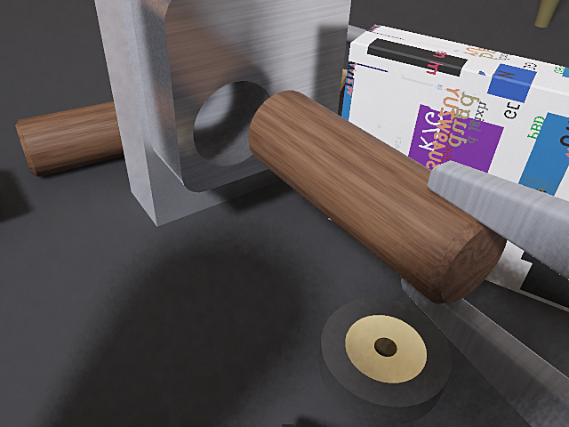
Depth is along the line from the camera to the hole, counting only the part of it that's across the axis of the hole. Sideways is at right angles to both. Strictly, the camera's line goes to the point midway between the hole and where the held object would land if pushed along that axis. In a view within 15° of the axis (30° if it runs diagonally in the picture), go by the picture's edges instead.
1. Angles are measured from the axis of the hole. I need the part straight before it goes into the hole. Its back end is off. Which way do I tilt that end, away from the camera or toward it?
Away from the camera.
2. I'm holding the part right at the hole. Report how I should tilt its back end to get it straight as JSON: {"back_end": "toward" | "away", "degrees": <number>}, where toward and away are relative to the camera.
{"back_end": "away", "degrees": 2}
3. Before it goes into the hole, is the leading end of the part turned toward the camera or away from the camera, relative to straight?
away
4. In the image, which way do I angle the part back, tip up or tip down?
Tip up
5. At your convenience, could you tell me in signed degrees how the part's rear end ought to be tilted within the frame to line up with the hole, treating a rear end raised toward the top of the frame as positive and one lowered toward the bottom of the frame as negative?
-2°
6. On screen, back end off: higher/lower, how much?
Higher, 2°
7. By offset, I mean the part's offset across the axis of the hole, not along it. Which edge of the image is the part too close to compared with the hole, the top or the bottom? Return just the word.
top
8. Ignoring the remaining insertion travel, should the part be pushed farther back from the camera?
No.
